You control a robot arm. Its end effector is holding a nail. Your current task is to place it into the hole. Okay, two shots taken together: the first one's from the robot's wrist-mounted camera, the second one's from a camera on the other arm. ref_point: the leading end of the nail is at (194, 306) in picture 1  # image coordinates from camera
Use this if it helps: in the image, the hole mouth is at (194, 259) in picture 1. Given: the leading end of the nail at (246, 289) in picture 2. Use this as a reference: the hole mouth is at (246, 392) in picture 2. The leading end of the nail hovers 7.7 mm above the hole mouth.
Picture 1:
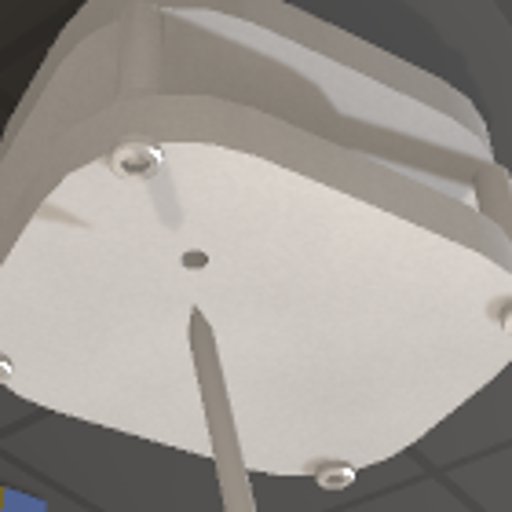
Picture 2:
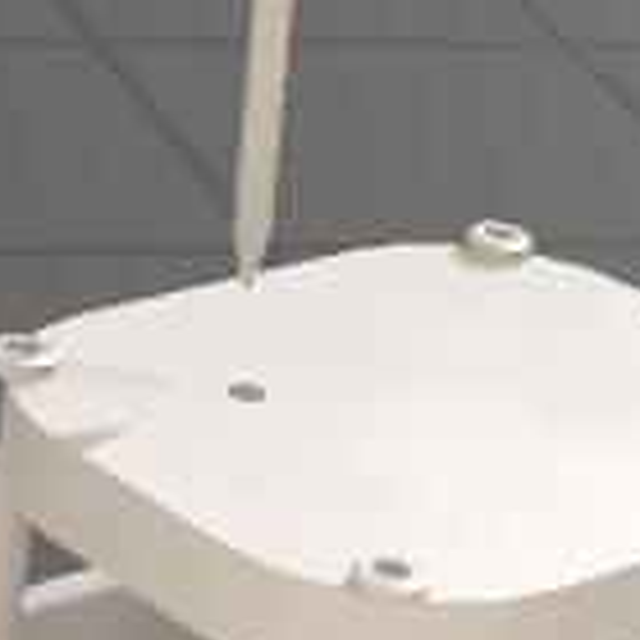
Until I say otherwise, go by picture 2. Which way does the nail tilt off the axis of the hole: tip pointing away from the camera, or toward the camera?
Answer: toward
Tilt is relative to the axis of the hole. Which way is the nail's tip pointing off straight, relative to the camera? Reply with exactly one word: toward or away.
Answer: toward
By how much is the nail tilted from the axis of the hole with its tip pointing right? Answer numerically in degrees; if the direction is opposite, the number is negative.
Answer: 4
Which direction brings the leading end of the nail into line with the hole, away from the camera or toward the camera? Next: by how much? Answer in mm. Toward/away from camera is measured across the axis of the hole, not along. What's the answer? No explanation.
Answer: 0.3 mm toward
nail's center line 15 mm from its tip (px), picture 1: (218, 411)
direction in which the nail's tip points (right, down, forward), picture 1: [-0.15, -0.73, 0.67]
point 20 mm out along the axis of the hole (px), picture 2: (290, 129)
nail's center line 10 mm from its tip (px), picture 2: (259, 149)
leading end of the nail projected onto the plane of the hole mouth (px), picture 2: (230, 388)
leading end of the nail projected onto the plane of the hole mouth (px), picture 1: (194, 251)
